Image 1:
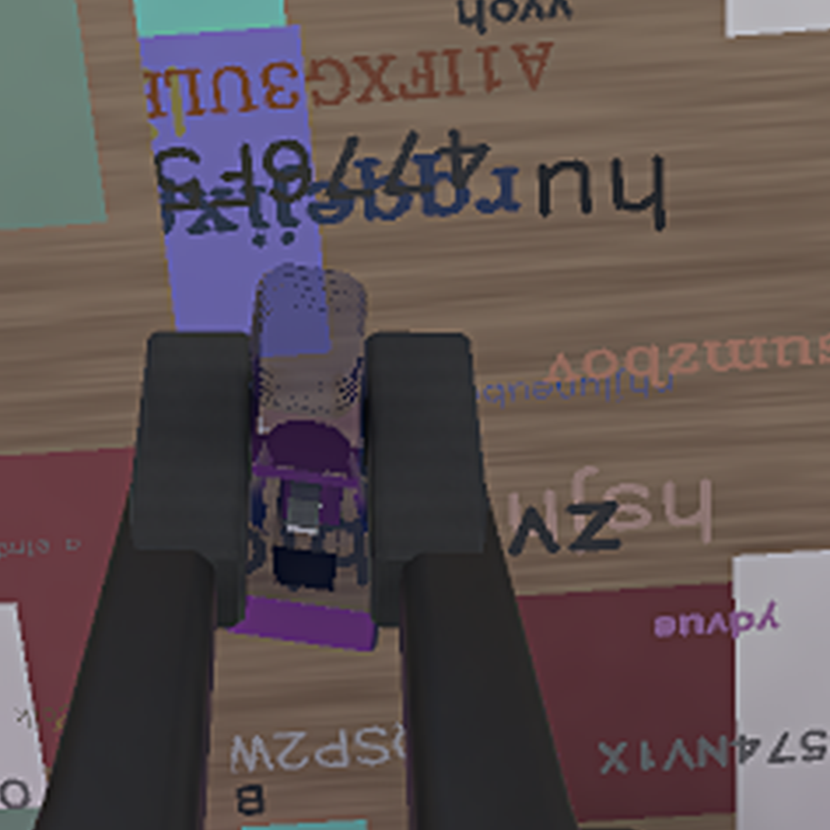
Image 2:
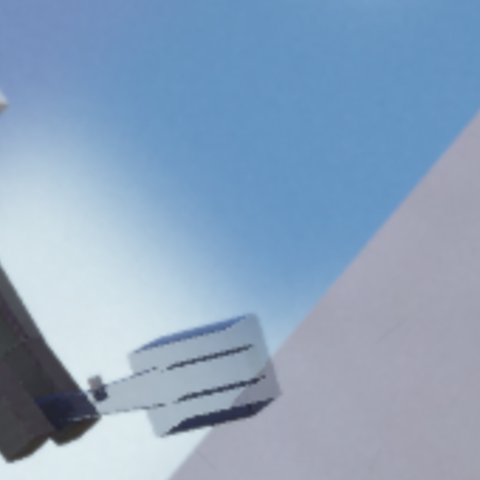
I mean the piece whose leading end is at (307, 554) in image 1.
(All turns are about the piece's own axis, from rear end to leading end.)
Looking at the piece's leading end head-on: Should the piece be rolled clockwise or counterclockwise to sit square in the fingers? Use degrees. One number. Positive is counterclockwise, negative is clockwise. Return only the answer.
-7

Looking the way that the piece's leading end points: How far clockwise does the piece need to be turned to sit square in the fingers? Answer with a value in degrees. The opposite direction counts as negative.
-7

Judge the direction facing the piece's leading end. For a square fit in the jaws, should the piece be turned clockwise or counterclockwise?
Clockwise
